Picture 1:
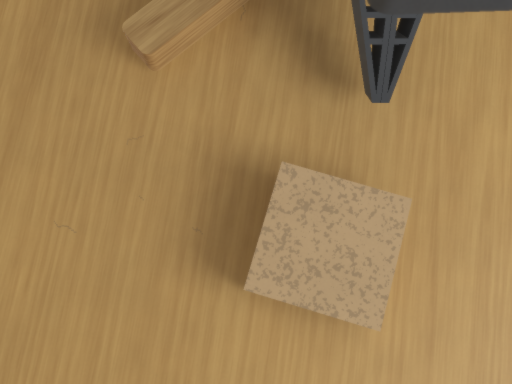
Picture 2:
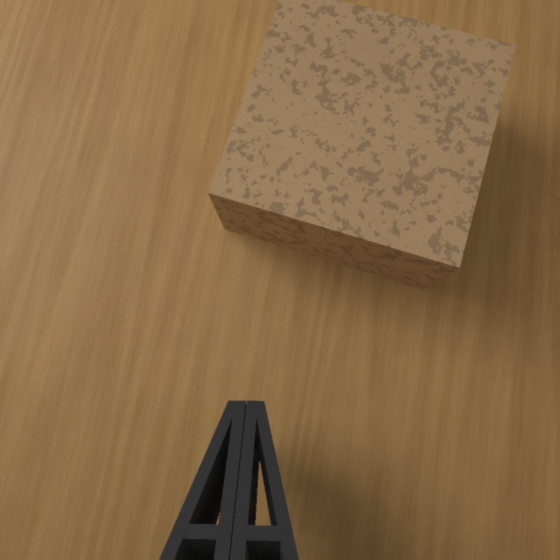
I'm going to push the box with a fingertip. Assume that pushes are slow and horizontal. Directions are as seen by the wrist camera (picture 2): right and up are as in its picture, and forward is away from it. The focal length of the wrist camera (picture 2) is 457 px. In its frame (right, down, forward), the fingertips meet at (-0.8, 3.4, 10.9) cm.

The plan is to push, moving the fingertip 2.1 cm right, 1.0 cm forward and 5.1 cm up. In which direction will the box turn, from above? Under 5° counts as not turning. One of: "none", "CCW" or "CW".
none

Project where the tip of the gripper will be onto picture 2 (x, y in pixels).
(330, 213)

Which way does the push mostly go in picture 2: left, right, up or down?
up
